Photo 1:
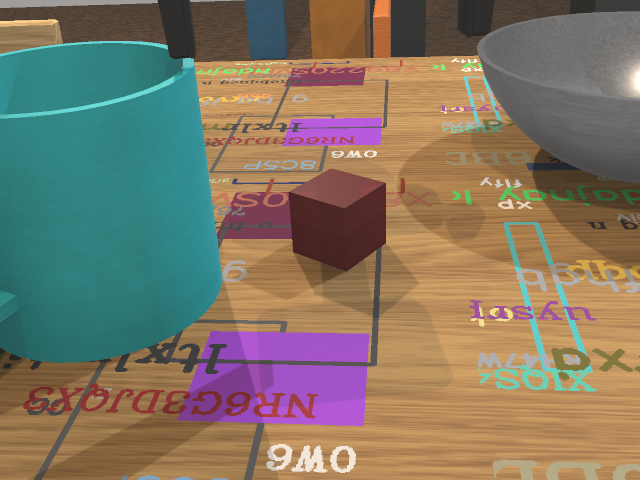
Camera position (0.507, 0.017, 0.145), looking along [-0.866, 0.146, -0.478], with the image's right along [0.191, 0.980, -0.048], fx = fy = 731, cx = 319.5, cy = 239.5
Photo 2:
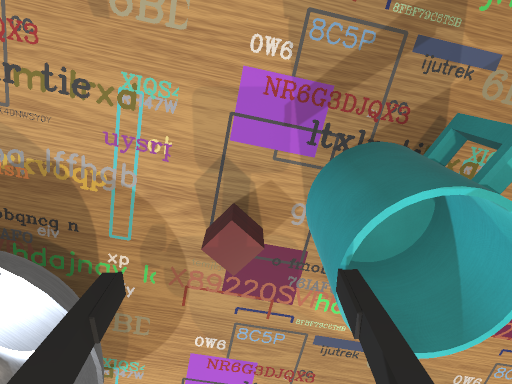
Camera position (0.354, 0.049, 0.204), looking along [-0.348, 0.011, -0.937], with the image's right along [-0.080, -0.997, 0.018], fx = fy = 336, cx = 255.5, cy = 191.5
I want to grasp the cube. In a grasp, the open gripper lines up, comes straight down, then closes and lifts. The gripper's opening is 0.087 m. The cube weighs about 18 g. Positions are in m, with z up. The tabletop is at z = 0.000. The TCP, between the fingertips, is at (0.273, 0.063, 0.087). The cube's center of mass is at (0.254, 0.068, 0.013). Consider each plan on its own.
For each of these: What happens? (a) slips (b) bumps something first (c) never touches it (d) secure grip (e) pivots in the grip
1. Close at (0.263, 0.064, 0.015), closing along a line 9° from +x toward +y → d
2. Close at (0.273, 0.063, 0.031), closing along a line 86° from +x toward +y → b
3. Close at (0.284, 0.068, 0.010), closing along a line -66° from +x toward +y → c
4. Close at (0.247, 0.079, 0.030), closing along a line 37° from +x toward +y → c
